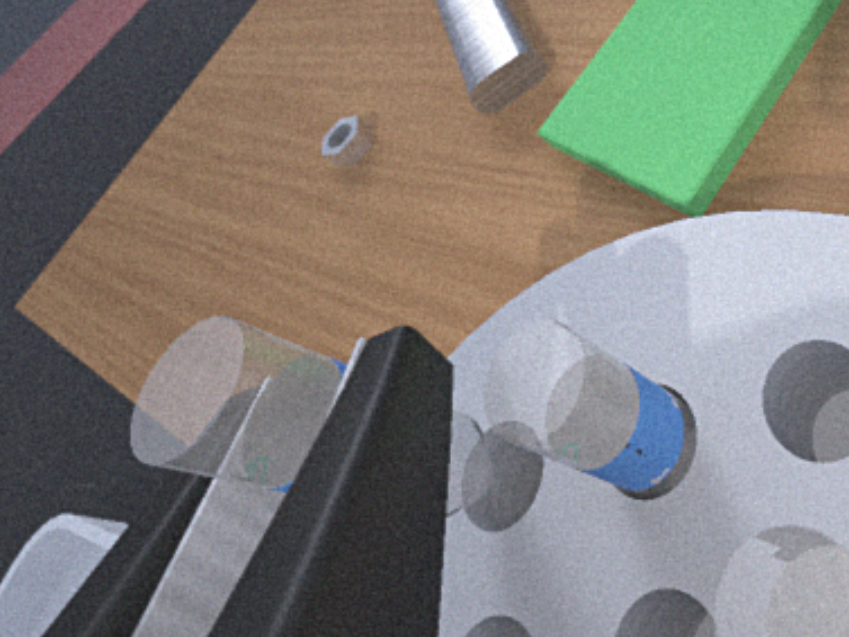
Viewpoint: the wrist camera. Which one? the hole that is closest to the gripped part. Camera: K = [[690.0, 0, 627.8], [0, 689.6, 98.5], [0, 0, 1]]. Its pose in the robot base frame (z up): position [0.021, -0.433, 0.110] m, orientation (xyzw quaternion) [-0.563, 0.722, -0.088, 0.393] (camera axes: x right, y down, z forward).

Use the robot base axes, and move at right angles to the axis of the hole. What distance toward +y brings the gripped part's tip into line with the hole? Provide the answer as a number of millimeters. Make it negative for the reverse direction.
-0.3

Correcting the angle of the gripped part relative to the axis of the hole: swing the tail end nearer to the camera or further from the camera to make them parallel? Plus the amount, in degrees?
3° further

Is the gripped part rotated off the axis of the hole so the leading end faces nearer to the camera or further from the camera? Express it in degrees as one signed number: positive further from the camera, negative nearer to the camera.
+3

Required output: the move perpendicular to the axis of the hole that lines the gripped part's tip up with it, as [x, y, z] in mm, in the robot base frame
[0.8, -0.3, 0.0]

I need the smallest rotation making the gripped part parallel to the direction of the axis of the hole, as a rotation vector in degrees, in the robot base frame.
[-3, 2, 0]

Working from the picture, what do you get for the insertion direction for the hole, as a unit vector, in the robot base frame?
[0.00, 0.00, -1.00]

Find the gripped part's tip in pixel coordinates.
(493, 478)

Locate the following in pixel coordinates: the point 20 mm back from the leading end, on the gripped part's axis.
(397, 449)

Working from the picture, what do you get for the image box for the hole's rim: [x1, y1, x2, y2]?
[461, 420, 543, 532]

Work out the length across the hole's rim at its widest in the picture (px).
115

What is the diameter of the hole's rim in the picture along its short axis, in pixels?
78

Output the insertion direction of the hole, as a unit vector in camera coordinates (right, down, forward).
[0.47, 0.57, 0.68]

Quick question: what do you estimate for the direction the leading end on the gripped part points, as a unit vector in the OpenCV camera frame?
[0.42, 0.56, 0.71]

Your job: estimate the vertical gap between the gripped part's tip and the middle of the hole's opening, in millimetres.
1.5

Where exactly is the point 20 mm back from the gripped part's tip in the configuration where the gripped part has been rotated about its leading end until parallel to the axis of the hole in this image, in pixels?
(391, 445)

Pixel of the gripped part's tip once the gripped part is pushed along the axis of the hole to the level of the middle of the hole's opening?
(499, 480)
